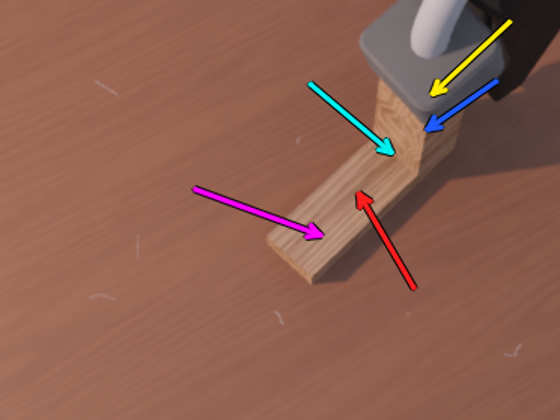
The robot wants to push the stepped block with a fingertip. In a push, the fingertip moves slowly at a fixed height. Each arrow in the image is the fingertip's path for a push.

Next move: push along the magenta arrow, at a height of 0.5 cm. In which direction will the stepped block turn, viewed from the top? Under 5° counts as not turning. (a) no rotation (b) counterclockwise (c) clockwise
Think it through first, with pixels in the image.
The push goes from [195, 189] to [320, 235].
In the image, it goes mostly right.
The center of mass is at [397, 140]. Projected to the push's height, it's at [394, 160].
The push's line passes below the center of mass.
Pushing right, below the center of mass, turns it counterclockwise.
Answer: b
